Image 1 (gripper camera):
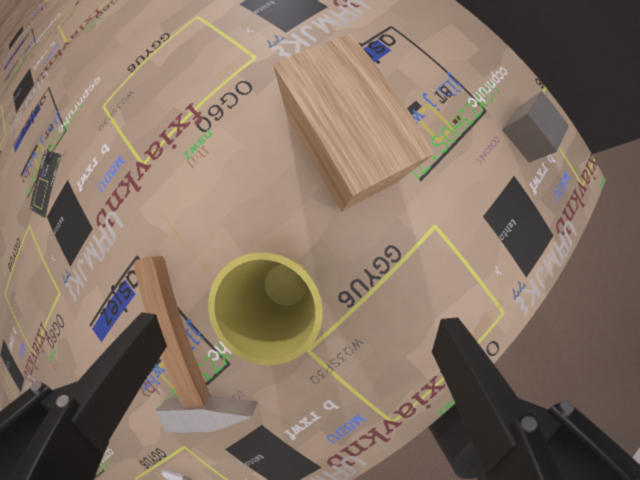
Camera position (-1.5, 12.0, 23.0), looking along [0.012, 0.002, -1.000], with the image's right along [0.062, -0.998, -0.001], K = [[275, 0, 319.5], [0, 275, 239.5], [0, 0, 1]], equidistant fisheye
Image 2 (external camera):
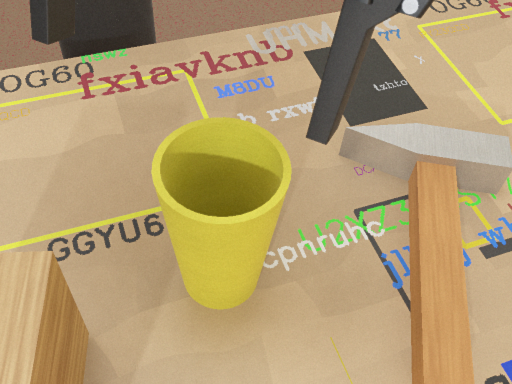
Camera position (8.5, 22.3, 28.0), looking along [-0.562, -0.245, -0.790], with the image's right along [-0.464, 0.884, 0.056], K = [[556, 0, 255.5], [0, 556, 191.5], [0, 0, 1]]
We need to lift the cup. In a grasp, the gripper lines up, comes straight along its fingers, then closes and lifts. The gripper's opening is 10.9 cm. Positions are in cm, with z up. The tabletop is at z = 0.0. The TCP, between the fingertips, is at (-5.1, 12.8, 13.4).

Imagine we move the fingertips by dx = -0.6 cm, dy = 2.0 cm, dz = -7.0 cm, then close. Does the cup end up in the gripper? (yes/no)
yes

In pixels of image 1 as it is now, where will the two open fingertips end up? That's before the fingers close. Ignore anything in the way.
(191, 304) and (359, 308)
